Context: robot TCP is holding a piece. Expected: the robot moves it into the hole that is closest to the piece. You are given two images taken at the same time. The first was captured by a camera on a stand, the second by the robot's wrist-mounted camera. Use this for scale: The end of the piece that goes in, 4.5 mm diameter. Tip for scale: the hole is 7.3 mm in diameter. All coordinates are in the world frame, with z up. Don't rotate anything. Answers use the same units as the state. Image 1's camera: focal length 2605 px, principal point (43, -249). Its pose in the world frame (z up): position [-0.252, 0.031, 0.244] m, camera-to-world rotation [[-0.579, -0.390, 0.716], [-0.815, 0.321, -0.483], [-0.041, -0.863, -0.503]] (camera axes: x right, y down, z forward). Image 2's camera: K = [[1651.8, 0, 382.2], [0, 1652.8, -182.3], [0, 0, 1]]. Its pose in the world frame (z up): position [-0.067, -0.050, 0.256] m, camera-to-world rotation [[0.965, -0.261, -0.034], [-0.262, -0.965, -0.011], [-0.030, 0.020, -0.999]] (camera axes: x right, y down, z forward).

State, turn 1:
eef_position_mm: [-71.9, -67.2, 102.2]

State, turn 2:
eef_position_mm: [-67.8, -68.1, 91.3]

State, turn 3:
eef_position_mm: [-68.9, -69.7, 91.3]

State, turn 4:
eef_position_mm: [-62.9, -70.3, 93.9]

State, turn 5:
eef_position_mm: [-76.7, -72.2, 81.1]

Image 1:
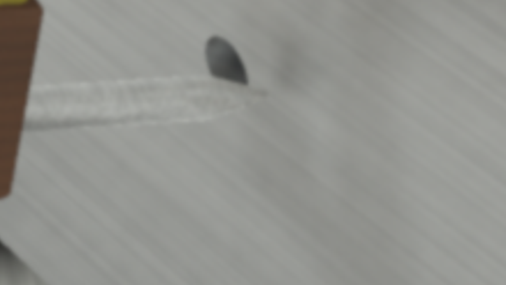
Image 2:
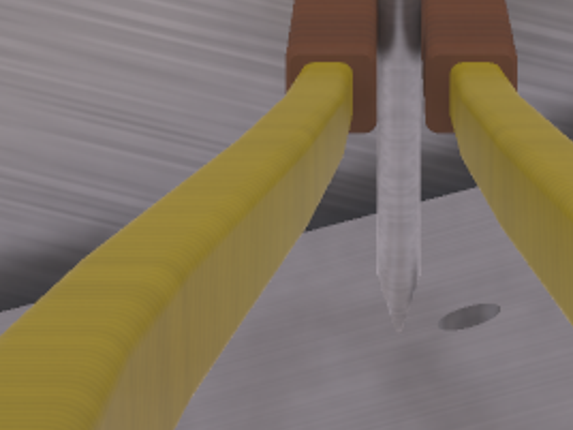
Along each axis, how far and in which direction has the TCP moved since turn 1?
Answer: [-4.8, -5.0, -21.1]

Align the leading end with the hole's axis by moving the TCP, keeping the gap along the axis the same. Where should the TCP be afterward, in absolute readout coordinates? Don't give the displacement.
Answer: [-69.0, -72.2, 79.4]
